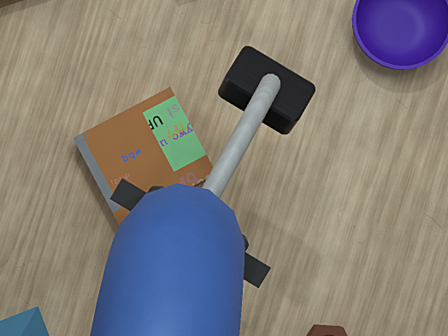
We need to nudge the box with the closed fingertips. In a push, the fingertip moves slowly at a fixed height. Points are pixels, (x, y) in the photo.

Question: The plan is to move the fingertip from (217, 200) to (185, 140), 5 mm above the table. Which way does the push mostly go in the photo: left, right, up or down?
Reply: up

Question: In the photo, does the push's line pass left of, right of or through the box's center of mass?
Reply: Right of it

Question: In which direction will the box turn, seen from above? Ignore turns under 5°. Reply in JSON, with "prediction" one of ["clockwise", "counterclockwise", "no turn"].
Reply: {"prediction": "counterclockwise"}
